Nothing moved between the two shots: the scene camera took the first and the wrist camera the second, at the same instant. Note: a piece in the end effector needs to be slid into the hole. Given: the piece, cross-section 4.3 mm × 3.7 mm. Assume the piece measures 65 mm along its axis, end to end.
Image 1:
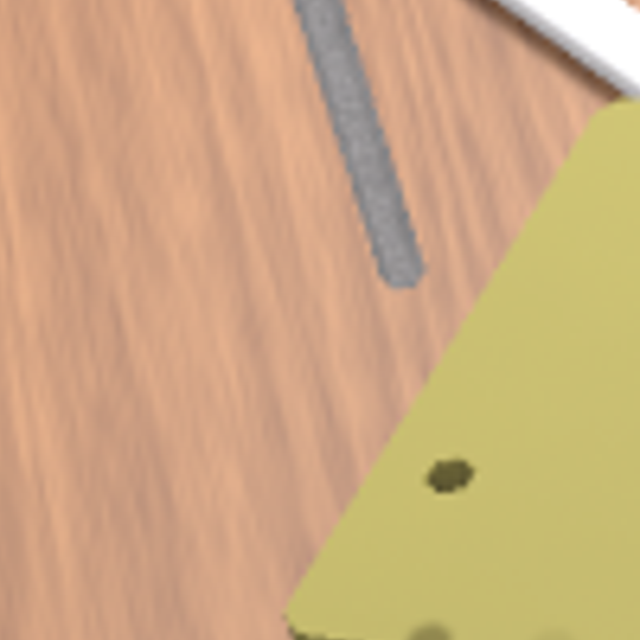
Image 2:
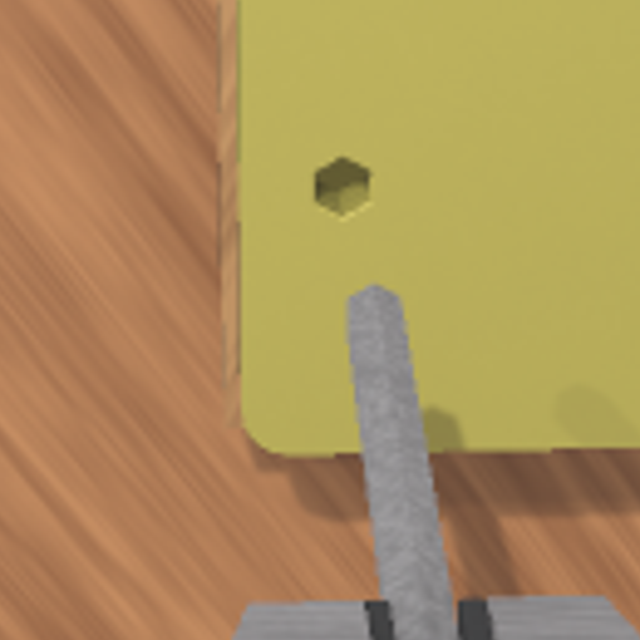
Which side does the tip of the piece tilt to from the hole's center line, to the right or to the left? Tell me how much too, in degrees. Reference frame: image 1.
1° right
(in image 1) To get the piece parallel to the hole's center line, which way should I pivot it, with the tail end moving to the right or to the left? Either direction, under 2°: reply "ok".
ok
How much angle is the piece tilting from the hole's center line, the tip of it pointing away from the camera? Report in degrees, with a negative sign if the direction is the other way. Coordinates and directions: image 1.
1
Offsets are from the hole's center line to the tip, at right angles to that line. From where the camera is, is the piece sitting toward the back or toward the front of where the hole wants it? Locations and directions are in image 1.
back
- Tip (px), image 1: (404, 277)
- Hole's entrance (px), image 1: (449, 475)
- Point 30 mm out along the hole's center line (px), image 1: (376, 230)
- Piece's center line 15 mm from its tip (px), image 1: (364, 151)
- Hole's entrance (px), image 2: (342, 188)
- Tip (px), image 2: (372, 310)
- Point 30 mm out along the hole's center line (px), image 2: (370, 370)
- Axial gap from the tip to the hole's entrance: 23.5 mm
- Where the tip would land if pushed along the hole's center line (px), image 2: (351, 173)
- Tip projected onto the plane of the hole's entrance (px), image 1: (460, 467)
